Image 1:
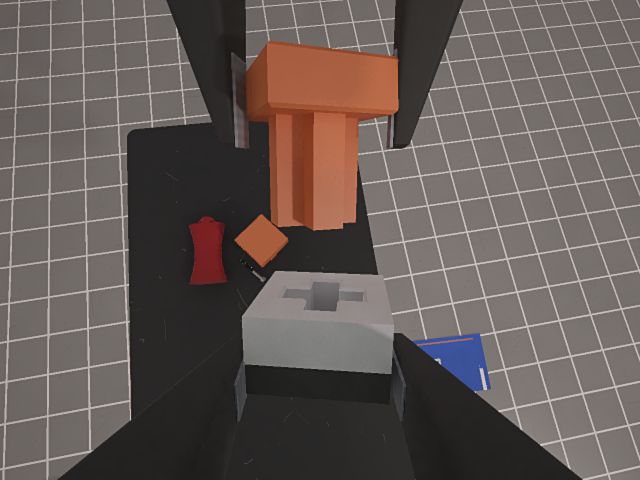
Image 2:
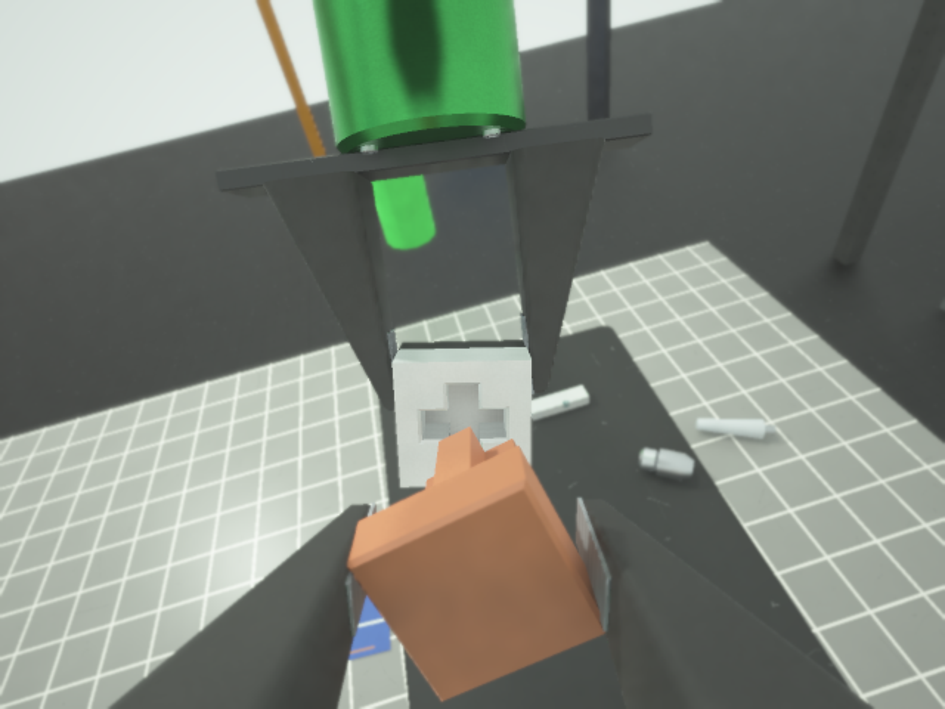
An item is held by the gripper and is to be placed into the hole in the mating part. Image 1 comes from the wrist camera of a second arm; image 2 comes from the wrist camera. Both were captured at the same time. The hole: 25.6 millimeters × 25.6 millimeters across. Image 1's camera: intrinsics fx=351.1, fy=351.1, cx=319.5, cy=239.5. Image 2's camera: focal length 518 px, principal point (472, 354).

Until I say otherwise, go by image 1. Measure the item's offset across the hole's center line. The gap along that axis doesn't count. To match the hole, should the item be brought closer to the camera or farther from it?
Closer
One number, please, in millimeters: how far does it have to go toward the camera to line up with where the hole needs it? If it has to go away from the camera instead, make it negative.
+3.9 mm
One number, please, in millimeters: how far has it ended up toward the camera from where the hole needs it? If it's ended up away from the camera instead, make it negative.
-3.9 mm
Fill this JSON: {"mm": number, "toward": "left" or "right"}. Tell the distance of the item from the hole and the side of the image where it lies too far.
{"mm": 3.3, "toward": "left"}
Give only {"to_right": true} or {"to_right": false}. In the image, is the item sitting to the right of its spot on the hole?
{"to_right": false}
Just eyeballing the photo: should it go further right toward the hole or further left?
It should go further right.
